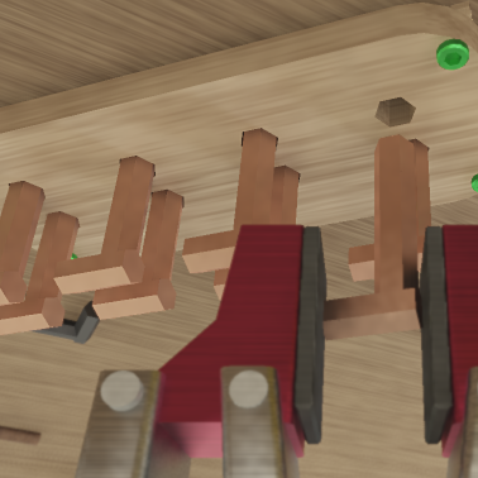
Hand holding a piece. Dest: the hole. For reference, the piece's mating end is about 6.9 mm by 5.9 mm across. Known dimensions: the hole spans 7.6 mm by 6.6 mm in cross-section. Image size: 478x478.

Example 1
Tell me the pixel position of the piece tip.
(393, 146)
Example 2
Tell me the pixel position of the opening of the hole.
(395, 112)
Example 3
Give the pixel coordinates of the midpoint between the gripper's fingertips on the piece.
(373, 254)
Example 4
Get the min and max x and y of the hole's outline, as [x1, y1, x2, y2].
[375, 97, 415, 126]
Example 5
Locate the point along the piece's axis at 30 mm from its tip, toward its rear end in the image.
(396, 303)
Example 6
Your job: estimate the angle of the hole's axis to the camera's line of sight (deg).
46°
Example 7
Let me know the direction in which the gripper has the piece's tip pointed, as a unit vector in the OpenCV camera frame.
[0.00, -0.89, 0.46]
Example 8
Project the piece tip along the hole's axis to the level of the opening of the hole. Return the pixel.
(393, 106)
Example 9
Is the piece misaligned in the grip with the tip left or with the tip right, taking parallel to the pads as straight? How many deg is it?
0°
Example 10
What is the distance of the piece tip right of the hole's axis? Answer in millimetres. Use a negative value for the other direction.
-0.3
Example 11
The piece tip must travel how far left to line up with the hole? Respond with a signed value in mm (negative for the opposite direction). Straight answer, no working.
-0.3
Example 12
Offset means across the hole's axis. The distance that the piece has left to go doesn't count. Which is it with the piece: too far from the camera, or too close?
Too close to the camera, 1.5 mm.
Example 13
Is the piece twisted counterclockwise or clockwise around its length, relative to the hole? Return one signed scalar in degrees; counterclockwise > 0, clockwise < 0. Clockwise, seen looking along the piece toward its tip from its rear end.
-1
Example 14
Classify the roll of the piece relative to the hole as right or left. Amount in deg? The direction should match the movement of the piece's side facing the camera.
Right, 1°
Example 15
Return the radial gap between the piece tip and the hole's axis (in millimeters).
1.5 mm
